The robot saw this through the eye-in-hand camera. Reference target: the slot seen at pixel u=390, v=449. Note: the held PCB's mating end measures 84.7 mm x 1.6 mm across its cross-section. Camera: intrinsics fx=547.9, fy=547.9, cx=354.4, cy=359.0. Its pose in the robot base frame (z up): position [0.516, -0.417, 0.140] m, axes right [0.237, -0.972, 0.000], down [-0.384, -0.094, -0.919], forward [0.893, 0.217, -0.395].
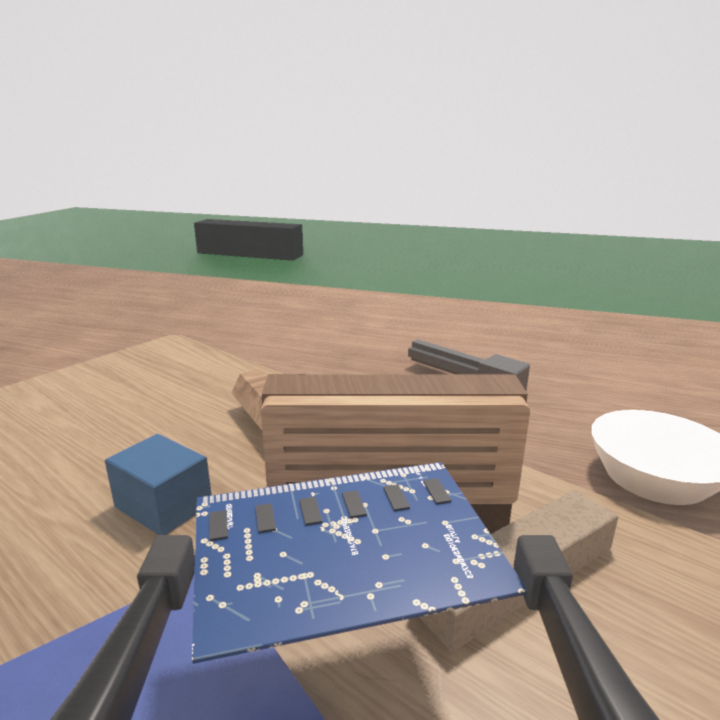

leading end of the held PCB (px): (325, 480)
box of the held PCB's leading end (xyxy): [203, 462, 436, 500]
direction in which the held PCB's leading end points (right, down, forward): [-0.24, -0.39, 0.89]
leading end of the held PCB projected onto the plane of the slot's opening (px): (329, 432)
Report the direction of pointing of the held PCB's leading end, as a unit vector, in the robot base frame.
[0.89, 0.46, 0.01]
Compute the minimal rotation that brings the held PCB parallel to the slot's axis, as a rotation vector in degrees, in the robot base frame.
[0, 0, -14]
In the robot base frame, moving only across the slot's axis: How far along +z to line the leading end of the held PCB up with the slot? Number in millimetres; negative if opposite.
-8.1
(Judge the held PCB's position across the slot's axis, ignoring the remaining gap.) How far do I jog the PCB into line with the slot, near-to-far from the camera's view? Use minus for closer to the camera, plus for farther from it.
+8.5 mm
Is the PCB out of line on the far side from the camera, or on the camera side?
On the camera side, 8.5 mm.
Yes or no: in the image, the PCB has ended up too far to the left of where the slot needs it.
Yes
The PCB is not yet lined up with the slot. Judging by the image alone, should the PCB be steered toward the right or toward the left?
Toward the right
